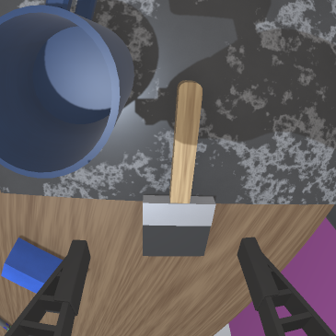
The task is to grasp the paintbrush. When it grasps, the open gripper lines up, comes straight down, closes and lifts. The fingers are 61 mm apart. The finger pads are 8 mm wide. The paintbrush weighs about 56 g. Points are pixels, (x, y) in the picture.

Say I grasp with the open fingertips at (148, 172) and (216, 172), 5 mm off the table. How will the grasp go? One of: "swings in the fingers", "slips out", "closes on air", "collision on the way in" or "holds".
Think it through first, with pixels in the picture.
Way in: clear.
The fingers overlap it by 7 mm from their tips.
Width at the pads: 17 mm
Once gripped, the pads press on it head-on.
Weight: about 56 g
Center of mass: (178, 204), 34 mm horizontally from the middle of where it's gripped
The pads can hold that.
Answer: holds
